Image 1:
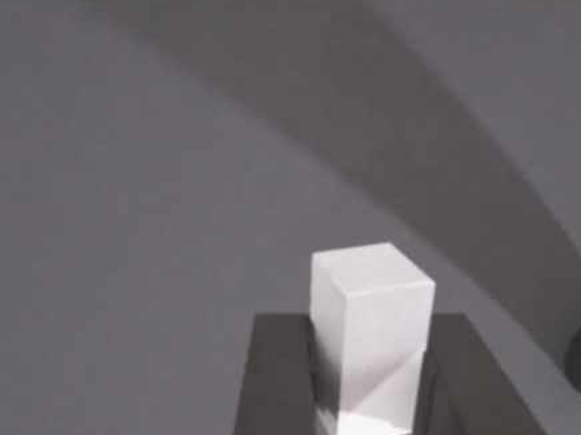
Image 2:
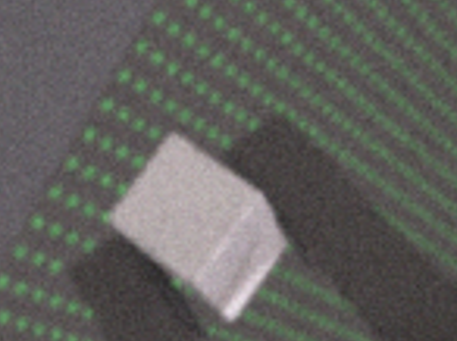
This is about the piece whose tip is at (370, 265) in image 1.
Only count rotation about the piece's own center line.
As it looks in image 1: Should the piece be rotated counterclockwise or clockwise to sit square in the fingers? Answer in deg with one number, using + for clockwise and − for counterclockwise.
17

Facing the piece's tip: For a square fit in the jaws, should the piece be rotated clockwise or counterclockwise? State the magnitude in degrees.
17° clockwise

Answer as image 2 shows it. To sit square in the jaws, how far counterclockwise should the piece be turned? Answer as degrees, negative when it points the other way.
-17
